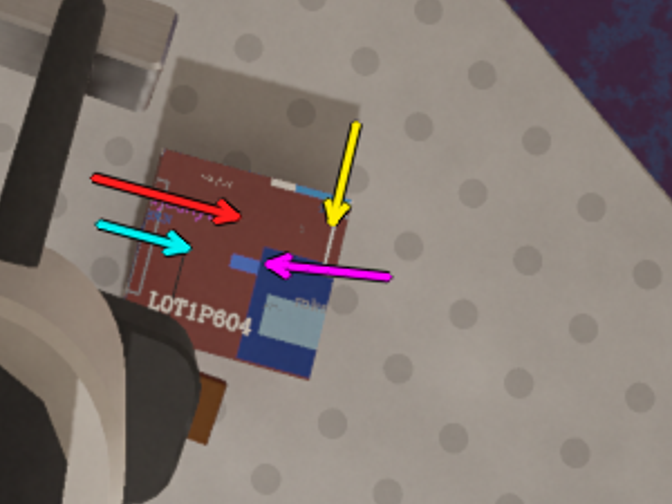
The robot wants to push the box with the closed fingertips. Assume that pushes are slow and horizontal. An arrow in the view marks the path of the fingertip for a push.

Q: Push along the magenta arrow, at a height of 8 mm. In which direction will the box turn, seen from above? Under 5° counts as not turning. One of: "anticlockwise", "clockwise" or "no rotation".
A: no rotation
